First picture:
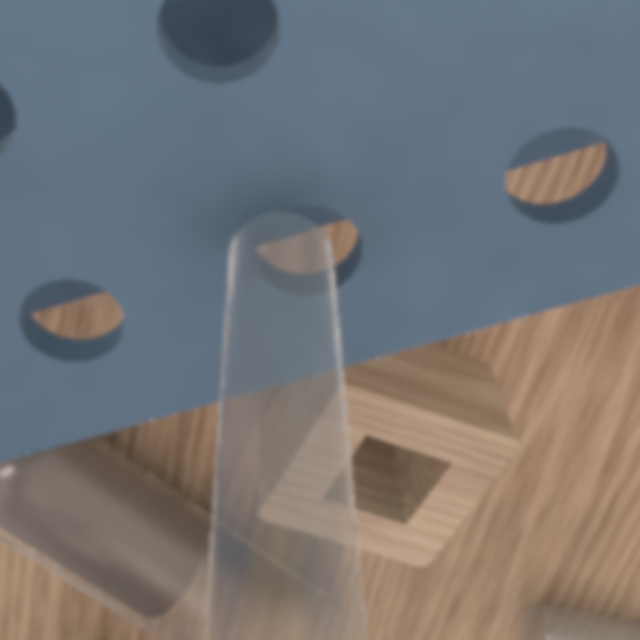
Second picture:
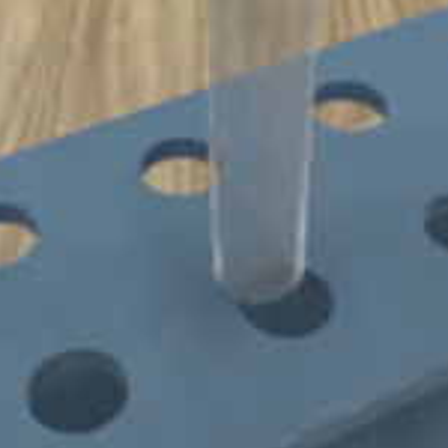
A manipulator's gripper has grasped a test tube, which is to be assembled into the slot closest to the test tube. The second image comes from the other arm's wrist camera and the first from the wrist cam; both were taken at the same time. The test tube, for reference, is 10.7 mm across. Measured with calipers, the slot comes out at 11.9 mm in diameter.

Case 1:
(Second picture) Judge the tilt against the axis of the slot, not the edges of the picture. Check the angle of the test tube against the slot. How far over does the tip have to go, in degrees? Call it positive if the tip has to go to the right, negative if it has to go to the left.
-2°
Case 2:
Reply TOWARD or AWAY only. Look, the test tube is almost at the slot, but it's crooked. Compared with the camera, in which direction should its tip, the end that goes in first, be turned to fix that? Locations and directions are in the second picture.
TOWARD
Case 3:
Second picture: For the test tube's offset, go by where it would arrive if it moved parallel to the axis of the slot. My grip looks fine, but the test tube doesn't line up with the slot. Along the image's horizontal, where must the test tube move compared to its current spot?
To the right of it.
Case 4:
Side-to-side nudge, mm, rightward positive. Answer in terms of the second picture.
4 mm
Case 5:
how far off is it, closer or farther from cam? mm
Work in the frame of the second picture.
farther, 2 mm
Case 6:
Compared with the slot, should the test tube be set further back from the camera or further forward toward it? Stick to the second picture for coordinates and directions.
Further forward
